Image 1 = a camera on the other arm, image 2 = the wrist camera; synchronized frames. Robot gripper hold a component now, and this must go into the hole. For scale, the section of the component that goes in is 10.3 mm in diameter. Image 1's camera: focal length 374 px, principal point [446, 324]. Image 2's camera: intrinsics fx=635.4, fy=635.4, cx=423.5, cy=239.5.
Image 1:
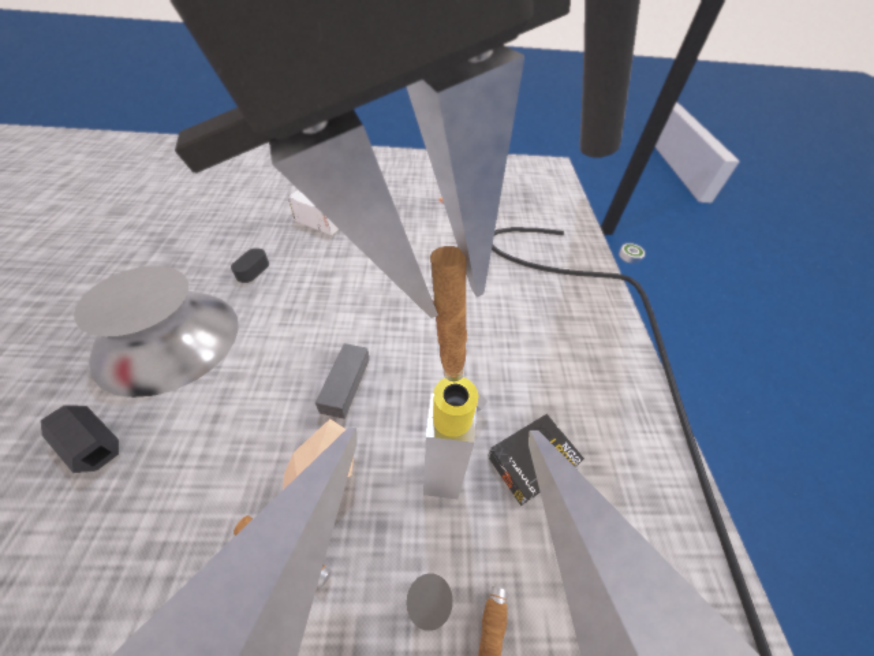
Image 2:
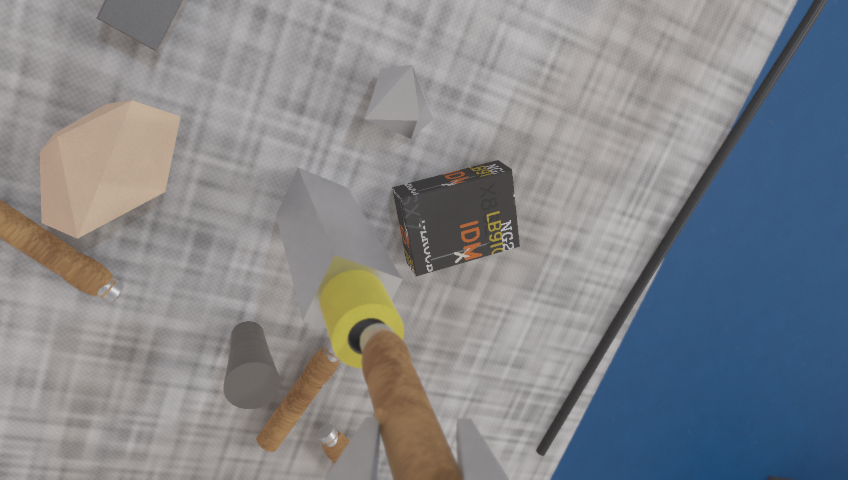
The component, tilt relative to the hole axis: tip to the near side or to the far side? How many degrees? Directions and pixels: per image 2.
7° to the far side
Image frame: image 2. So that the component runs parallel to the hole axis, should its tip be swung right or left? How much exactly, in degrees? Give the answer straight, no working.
2° left
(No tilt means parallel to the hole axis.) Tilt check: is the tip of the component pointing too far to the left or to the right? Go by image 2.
right
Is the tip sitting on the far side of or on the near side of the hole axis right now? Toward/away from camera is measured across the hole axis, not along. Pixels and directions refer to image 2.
near side
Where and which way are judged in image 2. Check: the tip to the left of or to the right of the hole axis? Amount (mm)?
2 mm right
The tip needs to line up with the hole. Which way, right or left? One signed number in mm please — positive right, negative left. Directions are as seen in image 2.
-2
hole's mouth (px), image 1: [455, 394]
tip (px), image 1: [453, 373]
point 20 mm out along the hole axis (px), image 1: [459, 372]
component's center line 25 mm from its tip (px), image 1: [452, 338]
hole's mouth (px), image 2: [368, 336]
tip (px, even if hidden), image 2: [377, 339]
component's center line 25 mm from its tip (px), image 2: [393, 382]
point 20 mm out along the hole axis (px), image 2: [384, 373]
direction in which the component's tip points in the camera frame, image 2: [-0.22, -0.28, 0.93]
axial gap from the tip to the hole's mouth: 11 mm
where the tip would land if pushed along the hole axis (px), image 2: [369, 320]
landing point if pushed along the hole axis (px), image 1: [452, 385]
